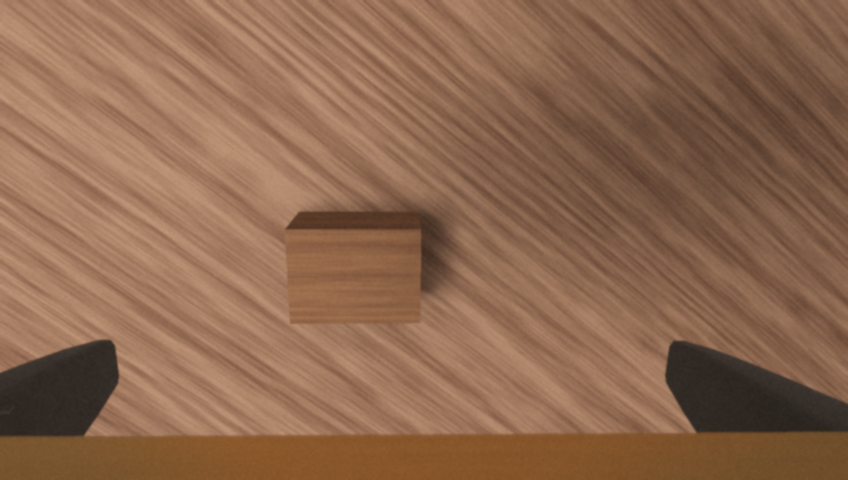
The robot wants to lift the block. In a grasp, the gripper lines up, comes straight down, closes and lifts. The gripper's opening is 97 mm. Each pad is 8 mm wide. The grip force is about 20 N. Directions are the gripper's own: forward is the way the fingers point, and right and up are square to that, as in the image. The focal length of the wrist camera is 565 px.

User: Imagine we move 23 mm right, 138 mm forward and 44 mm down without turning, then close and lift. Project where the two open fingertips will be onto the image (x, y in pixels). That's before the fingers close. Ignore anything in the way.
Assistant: [339, 301] and [561, 302]

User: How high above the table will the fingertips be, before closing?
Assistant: 8 mm

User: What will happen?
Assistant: A finger hits the block on the way in.

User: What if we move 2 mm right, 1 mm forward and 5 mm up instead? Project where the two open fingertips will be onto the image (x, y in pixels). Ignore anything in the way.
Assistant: [127, 331] and [676, 332]
